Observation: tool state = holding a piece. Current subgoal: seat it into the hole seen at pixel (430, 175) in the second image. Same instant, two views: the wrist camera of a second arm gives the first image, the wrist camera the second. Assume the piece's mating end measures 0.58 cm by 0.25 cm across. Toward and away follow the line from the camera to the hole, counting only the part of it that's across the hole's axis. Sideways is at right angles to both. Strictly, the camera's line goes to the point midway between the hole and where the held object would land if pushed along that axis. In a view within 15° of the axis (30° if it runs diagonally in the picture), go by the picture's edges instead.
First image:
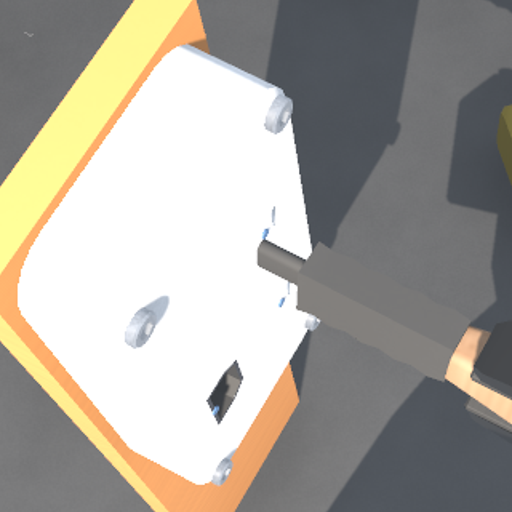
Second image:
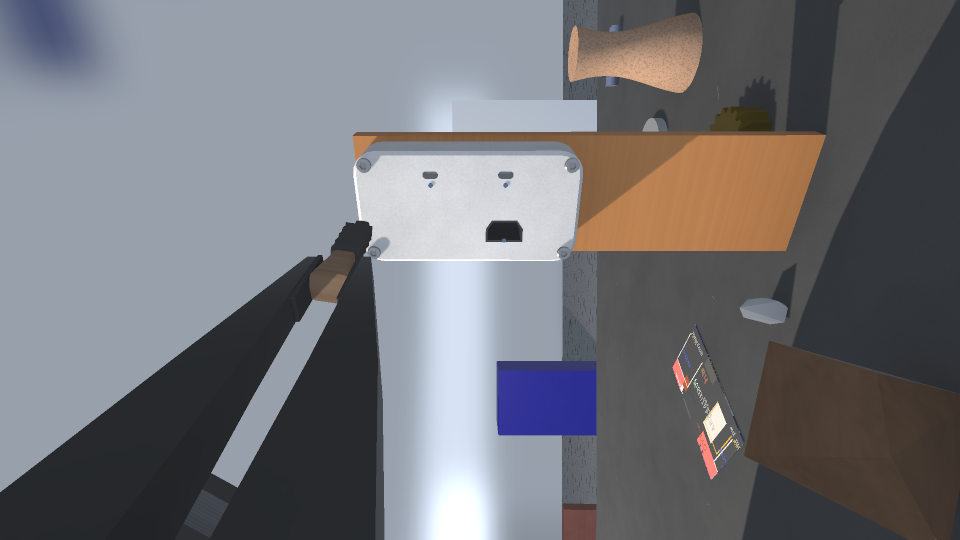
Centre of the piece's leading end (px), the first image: [260, 252]
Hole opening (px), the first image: [276, 213]
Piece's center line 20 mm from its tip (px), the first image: [378, 311]
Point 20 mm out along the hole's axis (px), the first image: [375, 262]
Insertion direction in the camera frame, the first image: [-0.89, -0.45, 0.12]
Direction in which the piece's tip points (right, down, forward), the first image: [-0.89, -0.45, 0.10]
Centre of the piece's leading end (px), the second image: [362, 223]
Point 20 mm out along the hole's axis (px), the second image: [425, 190]
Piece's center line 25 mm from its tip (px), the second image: [349, 249]
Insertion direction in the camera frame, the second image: [0.01, -0.47, 0.88]
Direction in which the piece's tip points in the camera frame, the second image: [-0.01, -0.47, 0.88]
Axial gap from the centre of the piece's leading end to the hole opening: 10 mm
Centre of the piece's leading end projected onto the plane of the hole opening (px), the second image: [367, 214]
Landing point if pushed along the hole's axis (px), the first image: [200, 222]

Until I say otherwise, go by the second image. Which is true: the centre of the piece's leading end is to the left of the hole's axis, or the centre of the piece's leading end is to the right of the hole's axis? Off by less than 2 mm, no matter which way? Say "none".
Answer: Left

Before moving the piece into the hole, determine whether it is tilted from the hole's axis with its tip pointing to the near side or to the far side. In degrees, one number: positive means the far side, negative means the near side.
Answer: +1

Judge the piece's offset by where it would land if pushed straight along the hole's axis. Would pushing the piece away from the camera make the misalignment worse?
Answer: Yes

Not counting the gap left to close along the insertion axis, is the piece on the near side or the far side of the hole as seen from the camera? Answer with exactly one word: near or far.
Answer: far

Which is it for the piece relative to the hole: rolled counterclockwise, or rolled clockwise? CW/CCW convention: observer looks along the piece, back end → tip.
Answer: Clockwise

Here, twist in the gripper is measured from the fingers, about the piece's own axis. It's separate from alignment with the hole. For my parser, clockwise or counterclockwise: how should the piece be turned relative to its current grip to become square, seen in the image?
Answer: counterclockwise

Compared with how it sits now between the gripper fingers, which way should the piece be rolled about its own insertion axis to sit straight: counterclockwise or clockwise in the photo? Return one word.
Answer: counterclockwise

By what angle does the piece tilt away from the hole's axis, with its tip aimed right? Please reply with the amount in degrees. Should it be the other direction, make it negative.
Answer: -1

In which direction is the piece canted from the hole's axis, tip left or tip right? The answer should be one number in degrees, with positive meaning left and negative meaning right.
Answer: +1

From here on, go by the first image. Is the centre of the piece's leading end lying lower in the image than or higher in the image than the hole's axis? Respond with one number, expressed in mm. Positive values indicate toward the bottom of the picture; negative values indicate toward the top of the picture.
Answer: +7

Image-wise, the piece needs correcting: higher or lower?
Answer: Higher

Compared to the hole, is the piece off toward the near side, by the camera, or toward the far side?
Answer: Toward the near side, 33 mm.

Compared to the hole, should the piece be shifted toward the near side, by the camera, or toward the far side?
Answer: Toward the far side, 33 mm.
